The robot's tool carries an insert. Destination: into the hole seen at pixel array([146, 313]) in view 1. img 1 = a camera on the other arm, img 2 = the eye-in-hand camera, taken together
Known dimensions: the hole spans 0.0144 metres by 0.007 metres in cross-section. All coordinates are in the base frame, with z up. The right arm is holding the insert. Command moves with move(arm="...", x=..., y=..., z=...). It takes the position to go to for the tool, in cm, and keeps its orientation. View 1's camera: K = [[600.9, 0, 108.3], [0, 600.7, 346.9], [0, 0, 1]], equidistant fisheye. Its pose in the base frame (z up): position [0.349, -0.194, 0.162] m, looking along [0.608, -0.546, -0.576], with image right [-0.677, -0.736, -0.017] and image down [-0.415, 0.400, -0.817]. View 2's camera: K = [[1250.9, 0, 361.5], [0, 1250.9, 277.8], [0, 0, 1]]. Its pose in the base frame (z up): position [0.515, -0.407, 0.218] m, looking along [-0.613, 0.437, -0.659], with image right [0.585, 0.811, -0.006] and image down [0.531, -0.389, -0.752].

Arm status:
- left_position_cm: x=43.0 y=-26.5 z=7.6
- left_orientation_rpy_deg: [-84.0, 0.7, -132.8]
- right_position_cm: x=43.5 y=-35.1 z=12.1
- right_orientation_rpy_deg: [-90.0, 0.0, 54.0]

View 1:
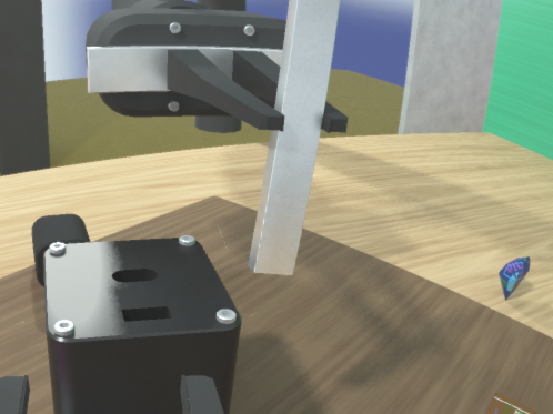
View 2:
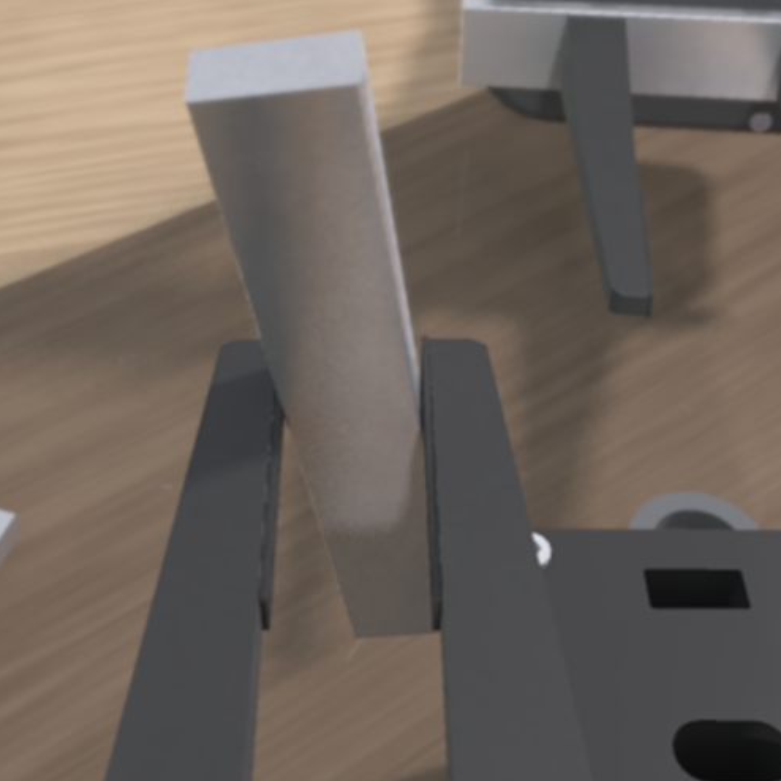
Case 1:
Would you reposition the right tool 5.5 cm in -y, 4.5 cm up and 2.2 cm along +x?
move(arm="right", x=45.7, y=-40.6, z=16.6)
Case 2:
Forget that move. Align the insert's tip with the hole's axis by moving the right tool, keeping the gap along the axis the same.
move(arm="right", x=45.3, y=-31.1, z=12.1)
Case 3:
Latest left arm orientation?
[-84.0, 0.7, -132.8]
